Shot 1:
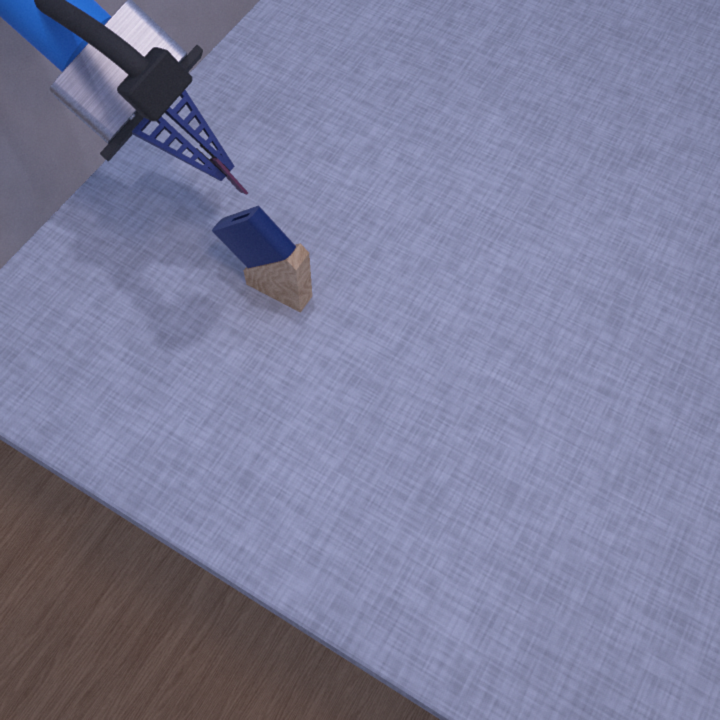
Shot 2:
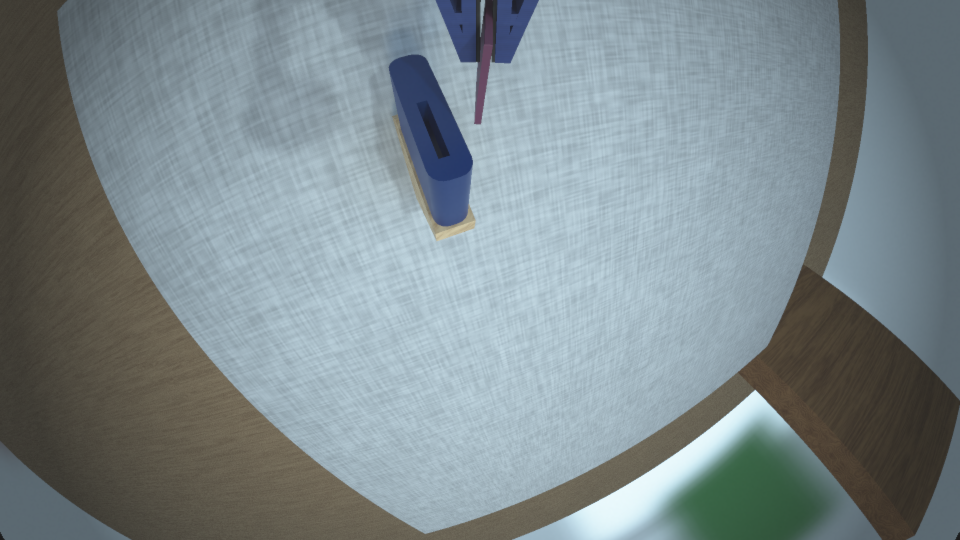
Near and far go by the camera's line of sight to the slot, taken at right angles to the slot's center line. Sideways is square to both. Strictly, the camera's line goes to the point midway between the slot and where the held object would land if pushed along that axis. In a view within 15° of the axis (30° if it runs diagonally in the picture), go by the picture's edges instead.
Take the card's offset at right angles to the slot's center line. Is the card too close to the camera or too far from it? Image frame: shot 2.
Too far

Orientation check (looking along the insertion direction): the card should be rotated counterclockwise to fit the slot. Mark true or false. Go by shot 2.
True

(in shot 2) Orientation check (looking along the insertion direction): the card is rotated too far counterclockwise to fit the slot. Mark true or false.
False

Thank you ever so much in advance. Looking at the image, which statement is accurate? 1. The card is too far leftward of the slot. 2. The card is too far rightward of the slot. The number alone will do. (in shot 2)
2

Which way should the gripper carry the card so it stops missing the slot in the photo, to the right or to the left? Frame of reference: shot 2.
It should carry it to the left.
